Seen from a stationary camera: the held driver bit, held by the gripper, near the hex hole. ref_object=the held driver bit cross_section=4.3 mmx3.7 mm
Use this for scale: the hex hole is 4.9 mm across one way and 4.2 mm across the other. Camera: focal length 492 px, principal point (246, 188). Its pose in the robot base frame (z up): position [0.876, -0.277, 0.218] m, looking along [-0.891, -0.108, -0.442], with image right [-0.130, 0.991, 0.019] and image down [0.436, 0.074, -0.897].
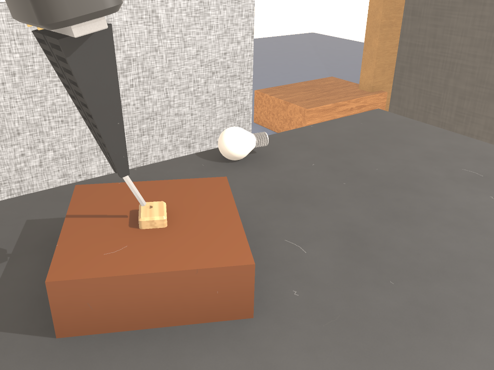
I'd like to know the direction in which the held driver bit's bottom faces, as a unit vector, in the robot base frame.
[-0.34, 0.27, -0.90]

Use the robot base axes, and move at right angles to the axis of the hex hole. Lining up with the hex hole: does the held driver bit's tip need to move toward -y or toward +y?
+y

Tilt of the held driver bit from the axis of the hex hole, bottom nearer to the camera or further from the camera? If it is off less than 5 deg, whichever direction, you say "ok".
Further

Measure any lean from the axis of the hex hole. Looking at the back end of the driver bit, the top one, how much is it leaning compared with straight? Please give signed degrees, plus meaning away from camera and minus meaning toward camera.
-14°

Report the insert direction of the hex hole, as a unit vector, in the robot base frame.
[0.00, 0.00, -1.00]

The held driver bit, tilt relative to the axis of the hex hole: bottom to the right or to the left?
Right

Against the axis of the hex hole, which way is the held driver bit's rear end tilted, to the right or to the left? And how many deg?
22 deg left

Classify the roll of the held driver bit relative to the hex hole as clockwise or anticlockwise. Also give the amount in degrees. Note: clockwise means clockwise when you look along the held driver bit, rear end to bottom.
Unclear from this view: somewhere between 11 deg anticlockwise and 85 deg anticlockwise. I'd look again from closer, or from another side.

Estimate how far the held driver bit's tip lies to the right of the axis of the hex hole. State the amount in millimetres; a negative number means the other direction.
-4

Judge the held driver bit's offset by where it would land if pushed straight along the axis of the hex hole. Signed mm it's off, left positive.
4 mm

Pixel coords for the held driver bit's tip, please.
(143, 204)

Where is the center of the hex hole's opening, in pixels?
(149, 207)

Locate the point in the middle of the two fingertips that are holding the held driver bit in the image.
(121, 172)

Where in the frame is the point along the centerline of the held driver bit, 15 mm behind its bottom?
(134, 190)

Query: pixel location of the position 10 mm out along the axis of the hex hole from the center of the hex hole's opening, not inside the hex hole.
(148, 194)

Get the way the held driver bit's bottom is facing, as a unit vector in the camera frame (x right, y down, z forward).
[0.30, 0.68, 0.67]

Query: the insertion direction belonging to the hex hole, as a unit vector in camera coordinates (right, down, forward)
[-0.02, 0.90, 0.44]

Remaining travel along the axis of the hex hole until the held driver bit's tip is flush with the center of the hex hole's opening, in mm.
4 mm

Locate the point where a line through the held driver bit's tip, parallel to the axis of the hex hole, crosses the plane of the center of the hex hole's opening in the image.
(144, 209)

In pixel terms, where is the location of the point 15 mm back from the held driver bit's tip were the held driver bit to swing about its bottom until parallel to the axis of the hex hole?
(142, 185)
